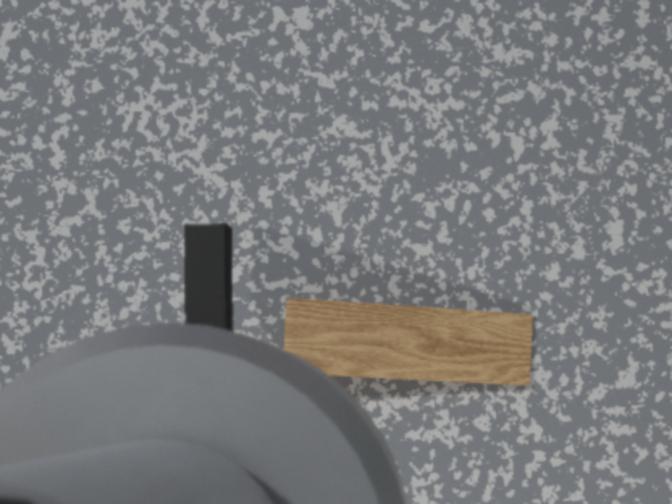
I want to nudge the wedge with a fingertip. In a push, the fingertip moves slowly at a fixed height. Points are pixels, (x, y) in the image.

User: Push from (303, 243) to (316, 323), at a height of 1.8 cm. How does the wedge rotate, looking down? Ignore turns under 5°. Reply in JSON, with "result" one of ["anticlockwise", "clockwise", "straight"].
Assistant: {"result": "anticlockwise"}

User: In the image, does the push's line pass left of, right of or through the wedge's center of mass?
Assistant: Left of it

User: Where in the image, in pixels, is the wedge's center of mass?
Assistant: (379, 341)

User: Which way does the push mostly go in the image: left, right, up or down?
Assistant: down
